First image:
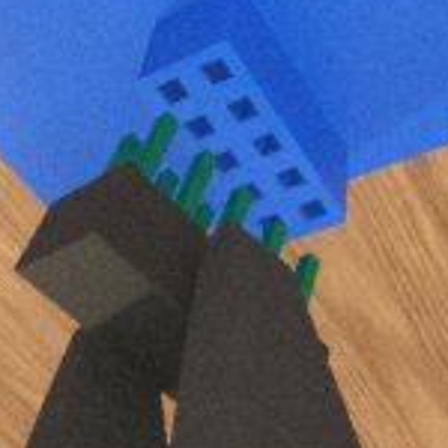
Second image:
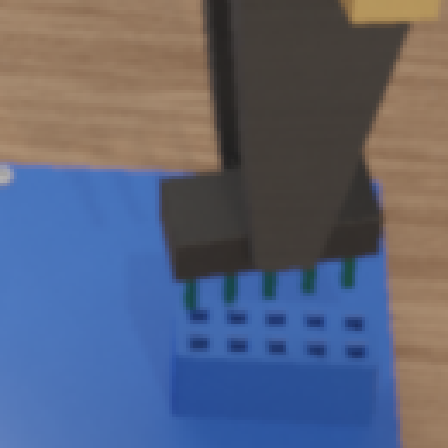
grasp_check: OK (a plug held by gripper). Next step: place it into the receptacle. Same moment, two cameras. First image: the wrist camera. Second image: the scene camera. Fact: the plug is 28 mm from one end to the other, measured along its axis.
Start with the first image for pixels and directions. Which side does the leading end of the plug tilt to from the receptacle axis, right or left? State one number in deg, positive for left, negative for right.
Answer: -9
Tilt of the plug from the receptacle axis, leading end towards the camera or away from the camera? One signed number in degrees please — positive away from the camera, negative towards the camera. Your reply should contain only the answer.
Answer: -5
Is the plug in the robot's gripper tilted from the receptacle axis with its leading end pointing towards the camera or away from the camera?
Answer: towards
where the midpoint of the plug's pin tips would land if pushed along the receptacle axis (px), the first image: (233, 139)
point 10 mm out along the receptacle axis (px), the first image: (240, 196)
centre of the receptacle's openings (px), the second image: (277, 331)
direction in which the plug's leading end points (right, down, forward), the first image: [0.31, -0.70, 0.64]
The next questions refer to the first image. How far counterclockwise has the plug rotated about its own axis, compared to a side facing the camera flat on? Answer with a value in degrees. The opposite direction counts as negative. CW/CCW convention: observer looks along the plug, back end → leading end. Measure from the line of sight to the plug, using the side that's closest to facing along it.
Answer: -32
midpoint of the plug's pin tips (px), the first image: (223, 201)
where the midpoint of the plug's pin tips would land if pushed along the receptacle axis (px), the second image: (258, 331)
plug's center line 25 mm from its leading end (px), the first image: (170, 333)
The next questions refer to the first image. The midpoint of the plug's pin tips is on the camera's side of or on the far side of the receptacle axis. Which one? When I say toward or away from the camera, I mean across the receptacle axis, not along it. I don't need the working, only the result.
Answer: camera's side
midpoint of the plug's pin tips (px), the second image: (264, 279)
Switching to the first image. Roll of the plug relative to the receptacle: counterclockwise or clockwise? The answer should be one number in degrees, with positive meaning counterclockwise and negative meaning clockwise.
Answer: 11
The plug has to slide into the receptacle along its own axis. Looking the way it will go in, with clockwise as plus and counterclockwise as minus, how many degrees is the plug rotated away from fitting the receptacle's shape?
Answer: -11°
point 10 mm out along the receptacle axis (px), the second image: (281, 297)
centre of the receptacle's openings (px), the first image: (245, 155)
